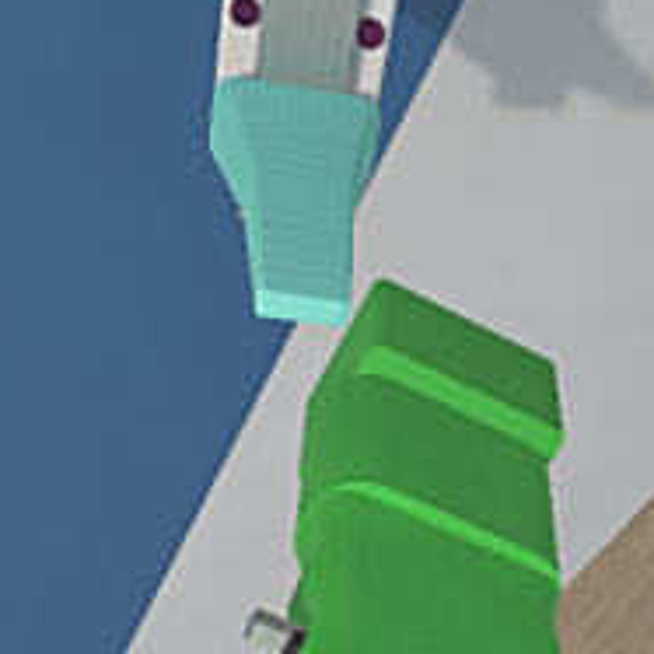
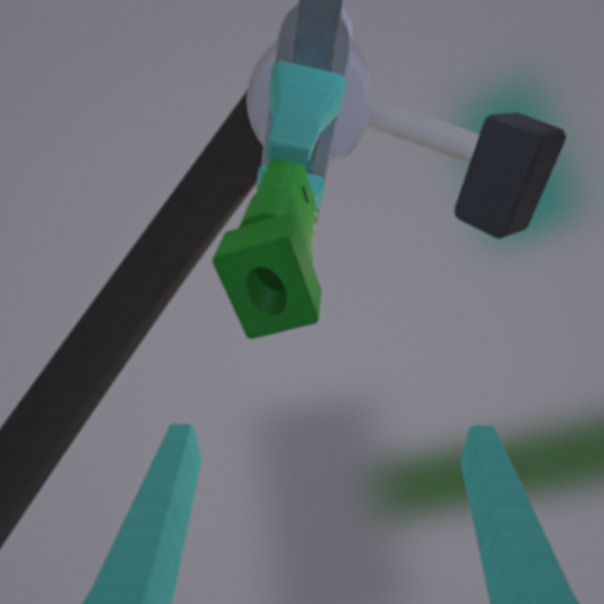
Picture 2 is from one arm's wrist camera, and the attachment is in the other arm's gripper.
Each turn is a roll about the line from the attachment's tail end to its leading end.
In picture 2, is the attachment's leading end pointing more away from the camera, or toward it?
toward
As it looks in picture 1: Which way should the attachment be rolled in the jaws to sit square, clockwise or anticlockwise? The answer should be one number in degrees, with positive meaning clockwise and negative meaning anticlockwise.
-29
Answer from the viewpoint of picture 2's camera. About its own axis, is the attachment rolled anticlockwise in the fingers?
yes
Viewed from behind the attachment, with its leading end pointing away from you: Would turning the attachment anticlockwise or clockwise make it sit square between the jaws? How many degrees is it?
29° anticlockwise
